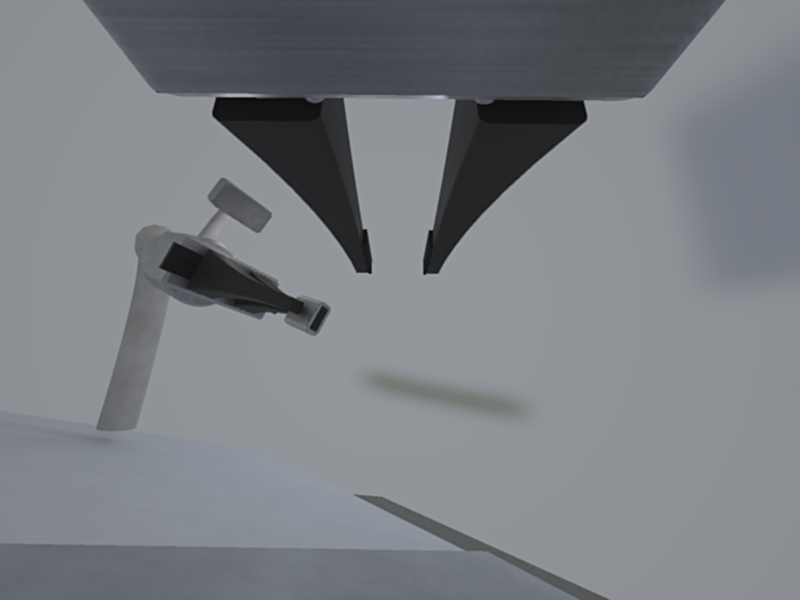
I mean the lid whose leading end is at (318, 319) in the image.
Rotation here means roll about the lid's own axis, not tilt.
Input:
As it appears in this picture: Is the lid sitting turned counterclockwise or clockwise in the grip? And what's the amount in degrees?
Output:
clockwise, 6°
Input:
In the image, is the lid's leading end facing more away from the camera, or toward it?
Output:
toward
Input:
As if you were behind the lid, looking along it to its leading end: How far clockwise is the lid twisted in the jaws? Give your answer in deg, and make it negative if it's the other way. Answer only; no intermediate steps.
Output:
-6
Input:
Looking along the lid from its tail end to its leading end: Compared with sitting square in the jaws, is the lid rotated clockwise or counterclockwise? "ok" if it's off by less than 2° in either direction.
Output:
counterclockwise
